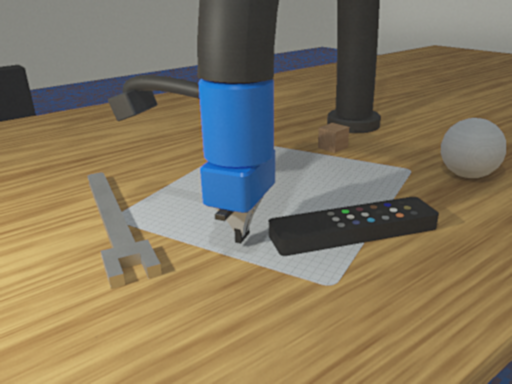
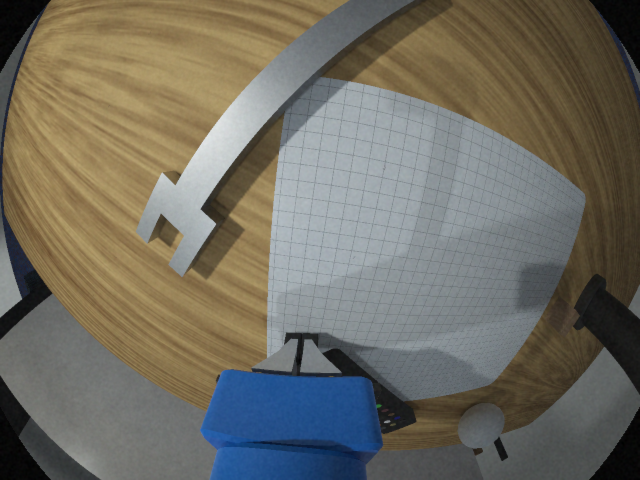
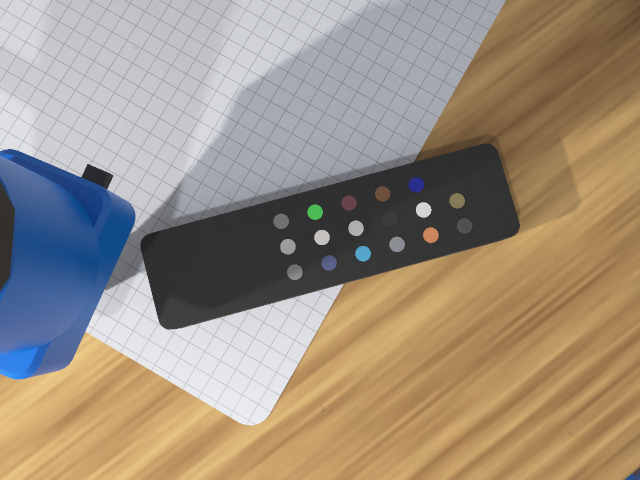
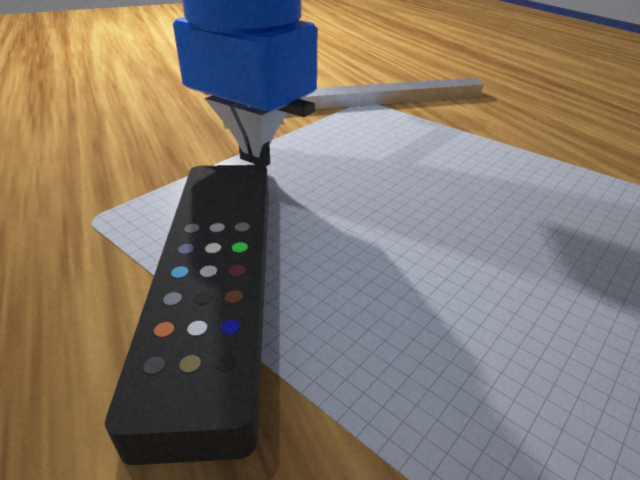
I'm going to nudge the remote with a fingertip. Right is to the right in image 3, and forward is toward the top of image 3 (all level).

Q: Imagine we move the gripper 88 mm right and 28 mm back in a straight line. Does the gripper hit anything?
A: Yes
